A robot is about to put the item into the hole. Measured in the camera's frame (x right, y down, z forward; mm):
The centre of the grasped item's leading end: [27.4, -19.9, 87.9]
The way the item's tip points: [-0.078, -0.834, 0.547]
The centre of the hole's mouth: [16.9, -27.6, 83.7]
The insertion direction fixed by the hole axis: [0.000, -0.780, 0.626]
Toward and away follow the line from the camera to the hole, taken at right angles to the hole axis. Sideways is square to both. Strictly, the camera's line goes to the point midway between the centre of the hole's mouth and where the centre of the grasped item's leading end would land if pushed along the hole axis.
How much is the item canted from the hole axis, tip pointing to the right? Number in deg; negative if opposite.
-2
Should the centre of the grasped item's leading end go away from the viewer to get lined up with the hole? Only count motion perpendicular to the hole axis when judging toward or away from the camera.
No
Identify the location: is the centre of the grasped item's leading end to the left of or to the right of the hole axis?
Right
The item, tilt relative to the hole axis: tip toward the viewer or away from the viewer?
Toward
